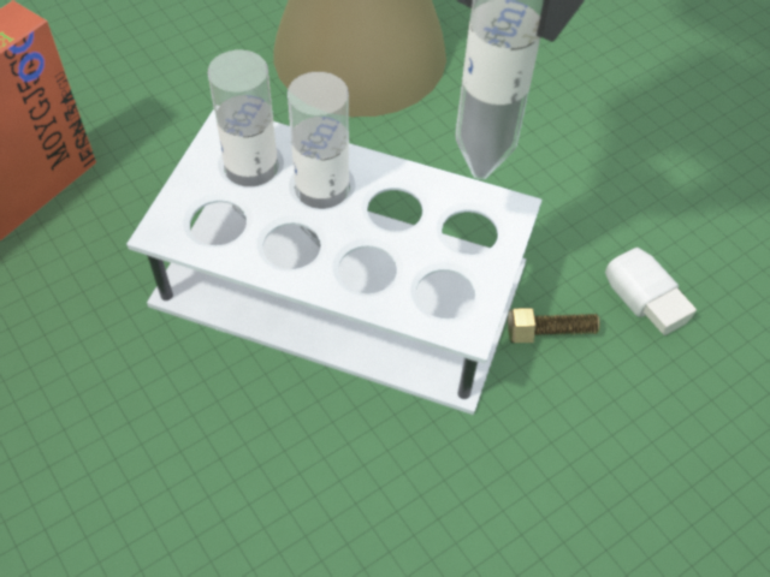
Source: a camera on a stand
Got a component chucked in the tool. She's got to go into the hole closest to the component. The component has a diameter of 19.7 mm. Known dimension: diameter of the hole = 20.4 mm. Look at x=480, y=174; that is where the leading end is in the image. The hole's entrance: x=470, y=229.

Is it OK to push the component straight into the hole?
Yes. It's lined up and straight, so guide it straight in.
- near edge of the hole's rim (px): x=466, y=251
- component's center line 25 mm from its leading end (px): x=489, y=120
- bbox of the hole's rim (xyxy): [442, 206, 498, 252]
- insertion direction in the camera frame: [-0.03, 0.55, 0.83]
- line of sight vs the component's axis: 41°
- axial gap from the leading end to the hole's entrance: 3.0 cm
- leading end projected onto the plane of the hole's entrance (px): x=470, y=229
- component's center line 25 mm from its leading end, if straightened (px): x=489, y=120
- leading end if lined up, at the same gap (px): x=479, y=174
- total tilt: 0°
